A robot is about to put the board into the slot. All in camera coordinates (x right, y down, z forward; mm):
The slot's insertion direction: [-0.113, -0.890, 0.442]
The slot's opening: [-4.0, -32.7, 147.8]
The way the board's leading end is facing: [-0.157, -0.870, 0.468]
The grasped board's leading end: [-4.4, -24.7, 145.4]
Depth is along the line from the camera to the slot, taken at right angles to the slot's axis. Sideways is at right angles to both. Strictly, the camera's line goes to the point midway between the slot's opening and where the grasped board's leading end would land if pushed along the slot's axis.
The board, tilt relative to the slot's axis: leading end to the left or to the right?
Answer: left

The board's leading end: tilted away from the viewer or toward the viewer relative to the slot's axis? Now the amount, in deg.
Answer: 2 deg away

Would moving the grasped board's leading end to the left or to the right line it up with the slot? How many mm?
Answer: 1 mm right

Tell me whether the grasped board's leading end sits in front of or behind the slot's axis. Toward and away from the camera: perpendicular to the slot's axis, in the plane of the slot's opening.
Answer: behind
